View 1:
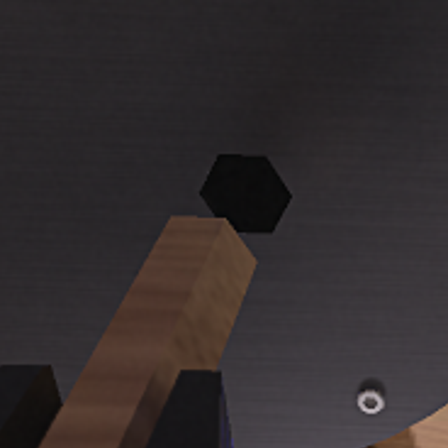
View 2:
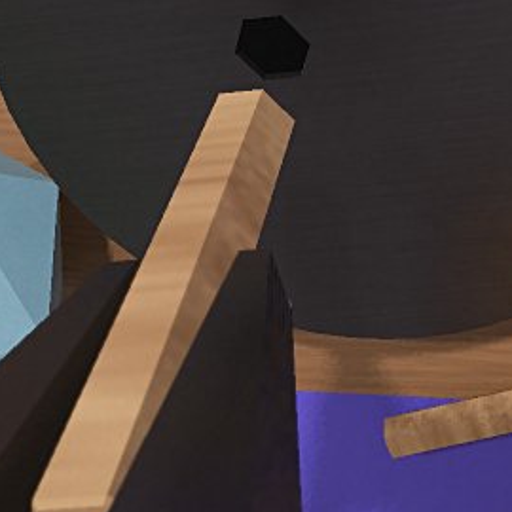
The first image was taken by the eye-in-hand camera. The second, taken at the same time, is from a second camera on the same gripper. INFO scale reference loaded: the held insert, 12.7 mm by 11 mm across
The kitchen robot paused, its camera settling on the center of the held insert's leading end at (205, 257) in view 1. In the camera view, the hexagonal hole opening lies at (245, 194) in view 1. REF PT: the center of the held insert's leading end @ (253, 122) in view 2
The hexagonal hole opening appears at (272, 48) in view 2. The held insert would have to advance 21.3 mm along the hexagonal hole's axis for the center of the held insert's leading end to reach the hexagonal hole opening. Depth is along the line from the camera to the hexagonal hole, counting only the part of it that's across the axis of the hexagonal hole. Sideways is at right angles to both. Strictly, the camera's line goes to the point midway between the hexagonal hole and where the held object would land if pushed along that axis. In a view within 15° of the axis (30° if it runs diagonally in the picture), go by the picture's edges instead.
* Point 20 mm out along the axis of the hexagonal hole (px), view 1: (214, 253)
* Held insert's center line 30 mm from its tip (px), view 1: (137, 401)
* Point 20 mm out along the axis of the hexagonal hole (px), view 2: (250, 118)
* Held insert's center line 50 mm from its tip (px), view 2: (156, 380)
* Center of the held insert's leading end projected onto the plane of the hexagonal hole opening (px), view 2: (276, 48)
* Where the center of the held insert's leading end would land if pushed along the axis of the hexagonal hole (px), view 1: (240, 194)
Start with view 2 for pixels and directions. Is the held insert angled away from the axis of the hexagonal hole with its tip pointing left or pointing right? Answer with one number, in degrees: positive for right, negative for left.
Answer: 2
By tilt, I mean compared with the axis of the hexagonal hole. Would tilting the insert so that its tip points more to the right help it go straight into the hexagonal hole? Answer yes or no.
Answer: no
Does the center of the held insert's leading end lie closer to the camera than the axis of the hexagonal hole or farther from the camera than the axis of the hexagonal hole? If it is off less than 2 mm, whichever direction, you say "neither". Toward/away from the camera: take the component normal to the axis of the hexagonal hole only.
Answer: neither
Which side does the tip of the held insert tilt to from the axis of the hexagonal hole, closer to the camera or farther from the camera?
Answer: Farther
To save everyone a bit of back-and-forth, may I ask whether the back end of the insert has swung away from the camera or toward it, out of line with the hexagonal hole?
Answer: Toward
